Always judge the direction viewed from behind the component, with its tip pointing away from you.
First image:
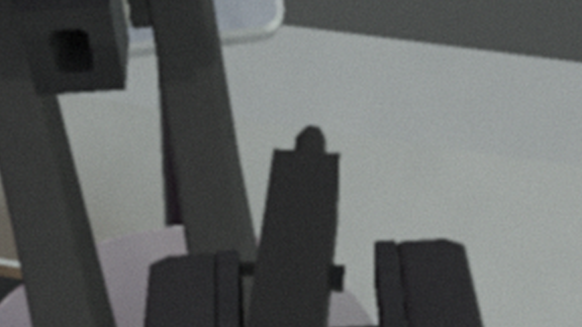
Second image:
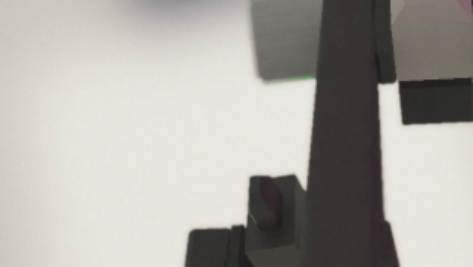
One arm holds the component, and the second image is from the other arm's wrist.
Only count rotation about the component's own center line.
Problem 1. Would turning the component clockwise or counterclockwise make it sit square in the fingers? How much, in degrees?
Counterclockwise, 2°
